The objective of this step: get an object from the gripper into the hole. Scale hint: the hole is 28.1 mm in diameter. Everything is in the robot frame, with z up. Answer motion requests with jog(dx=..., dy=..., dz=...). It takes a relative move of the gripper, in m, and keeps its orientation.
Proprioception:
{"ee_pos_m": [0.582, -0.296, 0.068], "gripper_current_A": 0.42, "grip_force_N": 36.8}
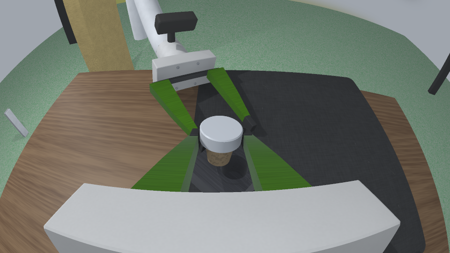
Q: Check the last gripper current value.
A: 0.42 A
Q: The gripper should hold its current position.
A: jog(dx=0.000, dy=0.000, dz=0.000)
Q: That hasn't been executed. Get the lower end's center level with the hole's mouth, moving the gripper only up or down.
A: jog(dx=0.000, dy=0.000, dz=-0.004)
